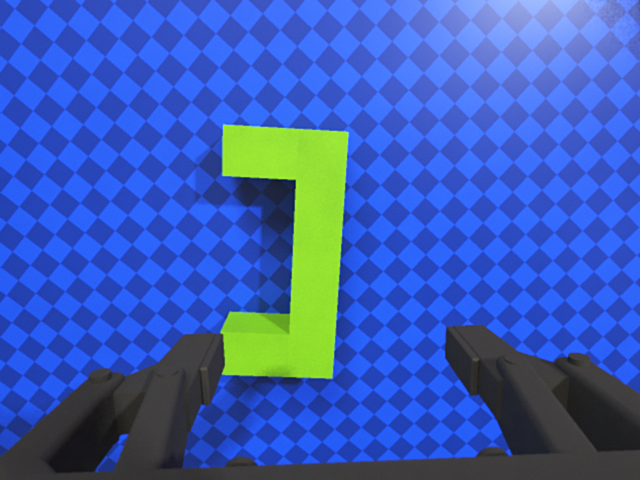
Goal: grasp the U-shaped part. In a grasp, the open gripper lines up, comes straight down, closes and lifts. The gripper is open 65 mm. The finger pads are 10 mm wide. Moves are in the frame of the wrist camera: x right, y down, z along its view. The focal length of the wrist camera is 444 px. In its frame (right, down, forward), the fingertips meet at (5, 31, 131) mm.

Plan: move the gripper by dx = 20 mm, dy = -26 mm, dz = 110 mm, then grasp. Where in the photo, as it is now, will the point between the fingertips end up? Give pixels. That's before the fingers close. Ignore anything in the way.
(365, 248)

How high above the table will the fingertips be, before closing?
4 mm

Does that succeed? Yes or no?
No

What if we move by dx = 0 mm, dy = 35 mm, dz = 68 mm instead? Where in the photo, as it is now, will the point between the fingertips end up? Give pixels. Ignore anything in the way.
(330, 387)

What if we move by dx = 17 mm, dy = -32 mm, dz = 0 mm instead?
(392, 235)
